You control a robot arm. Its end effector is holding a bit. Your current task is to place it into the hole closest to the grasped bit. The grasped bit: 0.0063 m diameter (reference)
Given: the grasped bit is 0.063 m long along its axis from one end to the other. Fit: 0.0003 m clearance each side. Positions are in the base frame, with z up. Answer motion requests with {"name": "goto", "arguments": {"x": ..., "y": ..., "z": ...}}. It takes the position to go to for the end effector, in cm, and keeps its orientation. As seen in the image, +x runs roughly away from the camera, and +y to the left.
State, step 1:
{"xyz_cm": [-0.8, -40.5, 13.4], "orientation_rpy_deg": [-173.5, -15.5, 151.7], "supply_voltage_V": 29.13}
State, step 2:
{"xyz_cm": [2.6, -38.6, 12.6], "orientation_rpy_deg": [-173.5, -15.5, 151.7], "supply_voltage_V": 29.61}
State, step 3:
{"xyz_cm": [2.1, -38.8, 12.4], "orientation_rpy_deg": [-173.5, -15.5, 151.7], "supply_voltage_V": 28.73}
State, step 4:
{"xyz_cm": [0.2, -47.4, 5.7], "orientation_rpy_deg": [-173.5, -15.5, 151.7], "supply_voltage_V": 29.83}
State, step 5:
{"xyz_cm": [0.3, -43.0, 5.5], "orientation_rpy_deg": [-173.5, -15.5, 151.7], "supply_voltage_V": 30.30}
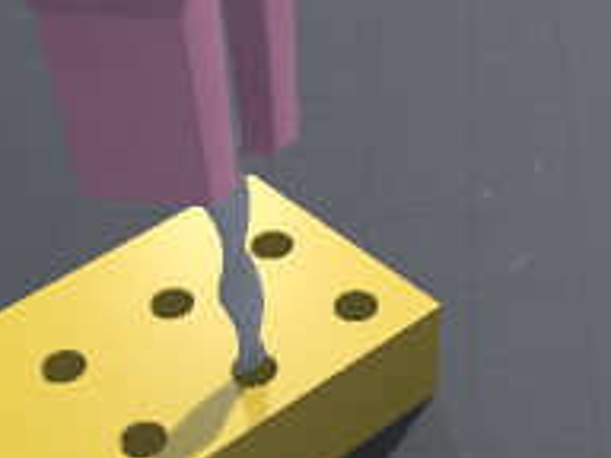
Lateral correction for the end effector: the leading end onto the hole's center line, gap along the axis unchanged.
{"name": "goto", "arguments": {"x": 0.3, "y": -43.0, "z": 5.5}}

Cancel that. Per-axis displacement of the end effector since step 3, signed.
[-1.8, -4.2, -6.9]

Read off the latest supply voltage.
30.30 V
